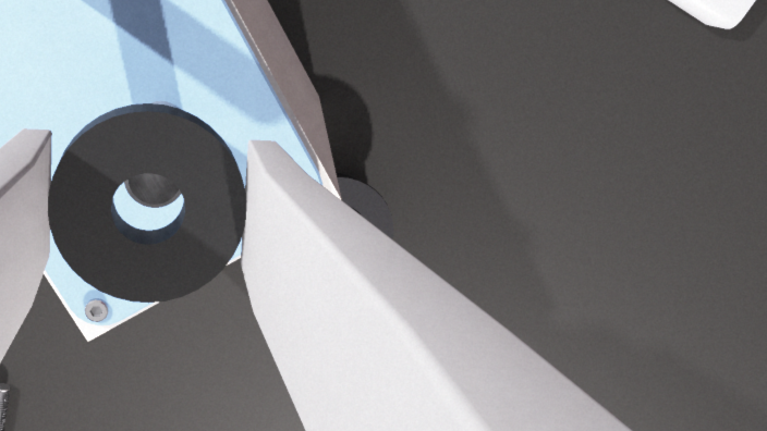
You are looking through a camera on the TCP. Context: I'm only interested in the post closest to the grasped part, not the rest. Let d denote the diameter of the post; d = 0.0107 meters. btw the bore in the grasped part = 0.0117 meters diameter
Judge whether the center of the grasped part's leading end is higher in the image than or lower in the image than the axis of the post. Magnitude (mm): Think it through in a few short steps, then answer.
Leading end at (148, 196), post at (154, 178)
Gap along the axis ≈ 4.6 mm
Pushed straight on, it lands at (149, 190)
Its miss has a component of 11.0 px down in the image
Scale that way ≈ 5.7 px/mm
Offset = 11.0 / 5.7 = 1.9 mm
Final answer: lower, 1.9 mm
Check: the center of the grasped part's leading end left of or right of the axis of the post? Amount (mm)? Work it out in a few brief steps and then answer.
Leading end at (148, 196), post at (154, 178)
Gap along the axis ≈ 4.6 mm
Pushed straight on, it lands at (149, 190)
Its miss has a component of 5.3 px left
Scale that way ≈ 5.89 px/mm
Offset = 5.3 / 5.89 = 0.9 mm
Final answer: left, 0.9 mm
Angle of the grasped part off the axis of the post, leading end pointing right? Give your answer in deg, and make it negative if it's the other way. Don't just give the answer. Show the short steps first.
Leading end at (148, 196)
10 mm back along its center line: (148, 211)
If it were straight, that would be at (146, 211)
The difference has a component of 1.4 px right
At about 6.41 px/mm, that's 1.4 / 6.41 = 0.2 mm
Its back end leans asin(0.2 / 10) = 1° that way, so its leading end points left
Final answer: -1
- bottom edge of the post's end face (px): (155, 204)
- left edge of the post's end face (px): (128, 179)
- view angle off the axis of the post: 13°
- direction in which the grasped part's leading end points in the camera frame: [-0.11, -0.24, 0.96]
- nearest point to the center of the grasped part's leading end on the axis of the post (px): (154, 185)
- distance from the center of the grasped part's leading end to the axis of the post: 2.1 mm
